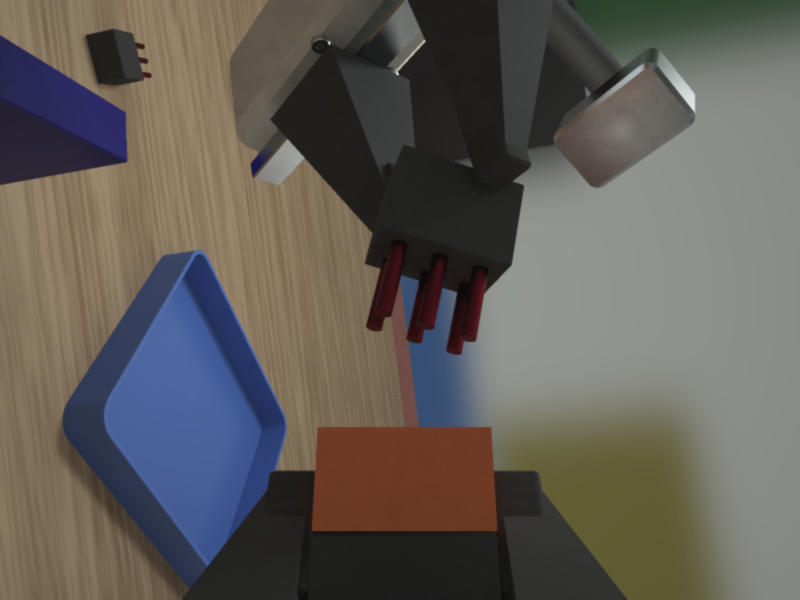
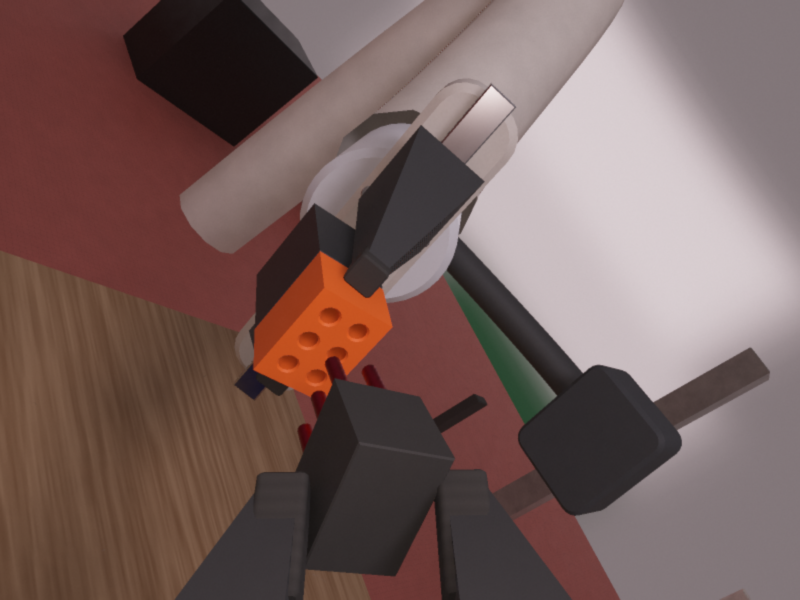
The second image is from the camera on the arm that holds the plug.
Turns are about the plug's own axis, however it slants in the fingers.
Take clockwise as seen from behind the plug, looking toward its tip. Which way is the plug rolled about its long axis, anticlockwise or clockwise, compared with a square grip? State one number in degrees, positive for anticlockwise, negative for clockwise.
-23

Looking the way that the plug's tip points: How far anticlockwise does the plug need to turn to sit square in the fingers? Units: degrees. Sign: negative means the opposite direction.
23

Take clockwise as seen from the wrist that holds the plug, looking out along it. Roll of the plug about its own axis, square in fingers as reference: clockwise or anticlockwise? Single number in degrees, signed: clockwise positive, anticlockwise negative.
23
